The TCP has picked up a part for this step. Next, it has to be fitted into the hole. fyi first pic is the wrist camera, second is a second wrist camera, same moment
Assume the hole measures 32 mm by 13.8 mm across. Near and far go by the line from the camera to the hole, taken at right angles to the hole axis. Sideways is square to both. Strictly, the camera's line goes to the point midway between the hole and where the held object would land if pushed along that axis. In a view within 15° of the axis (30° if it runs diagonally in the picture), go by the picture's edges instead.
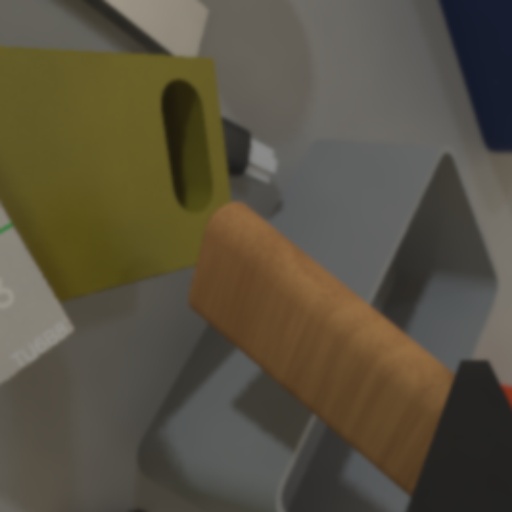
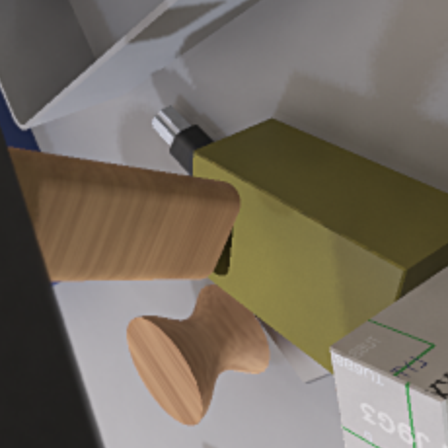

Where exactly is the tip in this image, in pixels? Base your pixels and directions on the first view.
(214, 255)

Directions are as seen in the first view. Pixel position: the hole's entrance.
(188, 148)

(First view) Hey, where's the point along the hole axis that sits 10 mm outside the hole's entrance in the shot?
(218, 150)

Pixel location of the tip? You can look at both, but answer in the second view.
(211, 230)

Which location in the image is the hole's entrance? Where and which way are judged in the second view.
(216, 238)

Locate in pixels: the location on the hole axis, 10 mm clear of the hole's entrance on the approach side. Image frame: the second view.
(194, 248)

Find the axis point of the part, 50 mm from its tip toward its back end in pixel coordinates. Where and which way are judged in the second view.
(94, 222)

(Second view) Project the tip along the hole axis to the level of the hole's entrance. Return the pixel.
(257, 207)

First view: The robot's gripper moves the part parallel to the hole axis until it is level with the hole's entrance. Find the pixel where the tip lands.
(155, 247)

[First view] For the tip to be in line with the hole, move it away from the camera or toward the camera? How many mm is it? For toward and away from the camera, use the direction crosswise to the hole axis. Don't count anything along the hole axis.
away, 10.7 mm

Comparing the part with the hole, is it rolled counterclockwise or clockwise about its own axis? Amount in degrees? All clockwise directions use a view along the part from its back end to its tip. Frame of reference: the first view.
counterclockwise, 2°

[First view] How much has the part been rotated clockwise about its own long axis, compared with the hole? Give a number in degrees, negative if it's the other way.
-2

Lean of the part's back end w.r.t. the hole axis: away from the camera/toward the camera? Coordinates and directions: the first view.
away

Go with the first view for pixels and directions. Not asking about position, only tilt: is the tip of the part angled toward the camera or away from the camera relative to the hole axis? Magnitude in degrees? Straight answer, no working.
toward, 4°

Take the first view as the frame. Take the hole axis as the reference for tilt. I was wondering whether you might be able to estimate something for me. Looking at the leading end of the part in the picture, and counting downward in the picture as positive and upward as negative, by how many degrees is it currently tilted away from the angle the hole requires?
-29°

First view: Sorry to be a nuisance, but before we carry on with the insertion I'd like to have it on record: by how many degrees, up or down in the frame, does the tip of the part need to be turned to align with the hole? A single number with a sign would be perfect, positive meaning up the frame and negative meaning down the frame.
-29°

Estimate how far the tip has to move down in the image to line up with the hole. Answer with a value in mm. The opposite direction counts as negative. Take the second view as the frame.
+2.8
